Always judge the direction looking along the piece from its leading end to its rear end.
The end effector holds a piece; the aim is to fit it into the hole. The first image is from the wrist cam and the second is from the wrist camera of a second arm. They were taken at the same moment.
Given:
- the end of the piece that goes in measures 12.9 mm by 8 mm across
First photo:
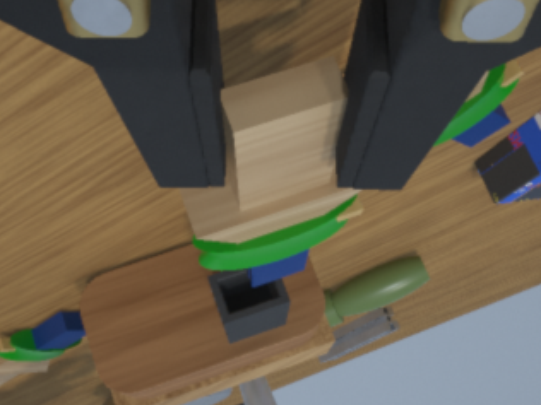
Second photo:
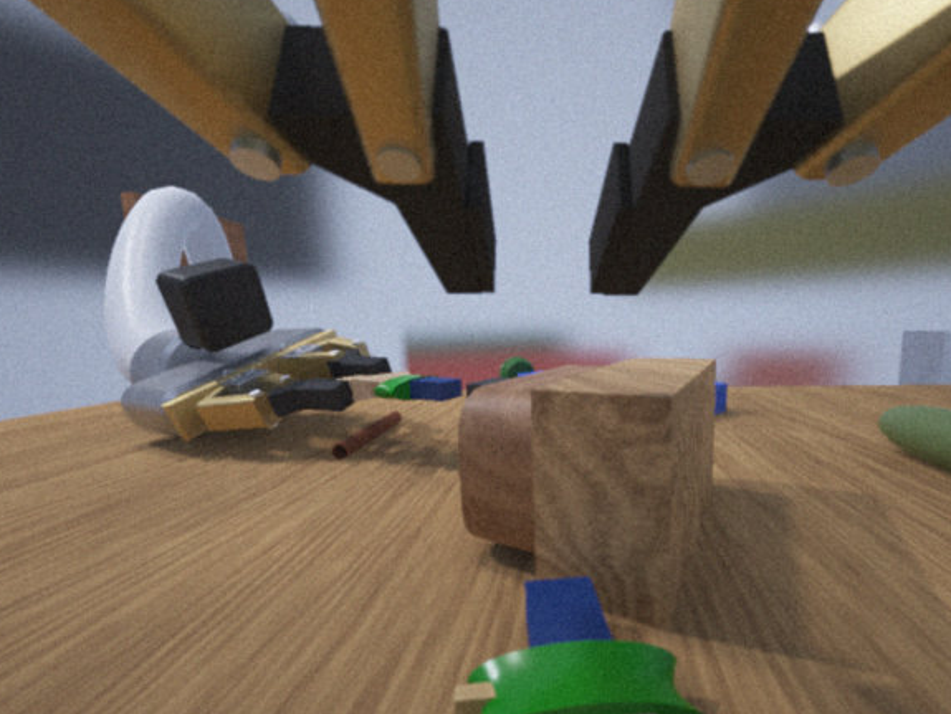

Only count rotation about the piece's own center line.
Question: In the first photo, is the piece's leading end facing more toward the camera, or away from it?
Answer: away
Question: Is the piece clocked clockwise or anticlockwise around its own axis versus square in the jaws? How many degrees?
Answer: clockwise, 20°
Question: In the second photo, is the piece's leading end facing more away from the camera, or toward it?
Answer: toward
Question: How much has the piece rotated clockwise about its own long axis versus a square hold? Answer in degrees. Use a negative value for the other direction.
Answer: 20
